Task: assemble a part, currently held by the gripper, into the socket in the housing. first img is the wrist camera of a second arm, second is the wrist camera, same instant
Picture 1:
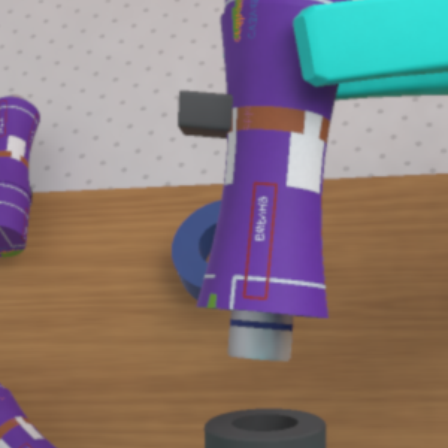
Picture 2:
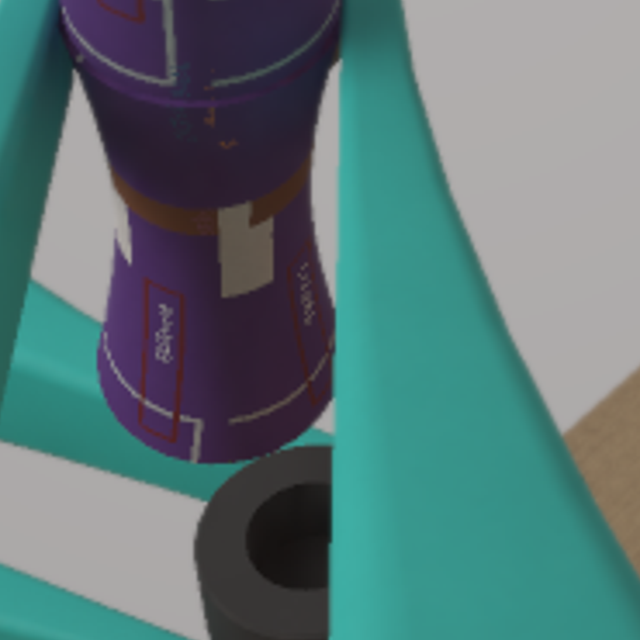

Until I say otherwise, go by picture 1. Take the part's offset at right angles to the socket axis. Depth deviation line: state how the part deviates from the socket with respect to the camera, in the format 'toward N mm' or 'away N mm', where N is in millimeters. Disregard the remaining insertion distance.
toward 7.9 mm
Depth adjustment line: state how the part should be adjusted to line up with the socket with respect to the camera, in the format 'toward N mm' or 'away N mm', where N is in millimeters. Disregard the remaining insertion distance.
away 7.9 mm
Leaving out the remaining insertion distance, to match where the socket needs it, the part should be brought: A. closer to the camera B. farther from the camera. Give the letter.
B
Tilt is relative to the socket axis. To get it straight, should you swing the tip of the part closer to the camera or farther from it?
farther
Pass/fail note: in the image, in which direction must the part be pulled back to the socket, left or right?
Right
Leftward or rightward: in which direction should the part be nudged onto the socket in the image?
Rightward
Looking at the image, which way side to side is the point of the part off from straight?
Left
